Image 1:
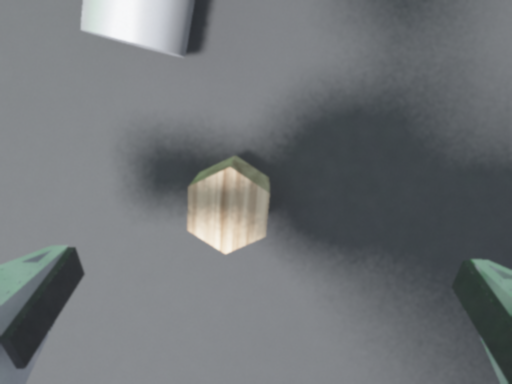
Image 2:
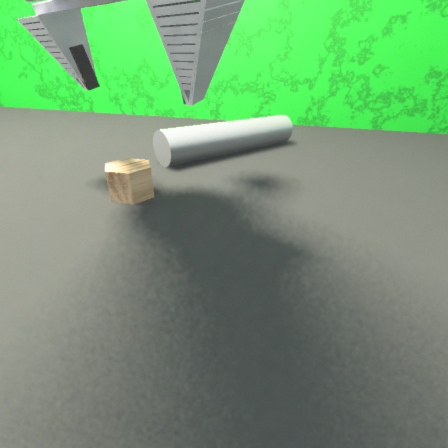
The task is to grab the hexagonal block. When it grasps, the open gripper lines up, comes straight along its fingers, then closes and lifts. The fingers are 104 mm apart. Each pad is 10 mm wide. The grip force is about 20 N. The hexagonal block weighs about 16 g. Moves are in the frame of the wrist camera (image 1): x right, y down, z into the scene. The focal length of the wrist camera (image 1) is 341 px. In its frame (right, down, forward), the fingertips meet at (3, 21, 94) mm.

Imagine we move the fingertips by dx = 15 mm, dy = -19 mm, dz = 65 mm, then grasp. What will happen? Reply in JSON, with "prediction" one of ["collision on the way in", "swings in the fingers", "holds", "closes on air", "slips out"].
{"prediction": "holds"}
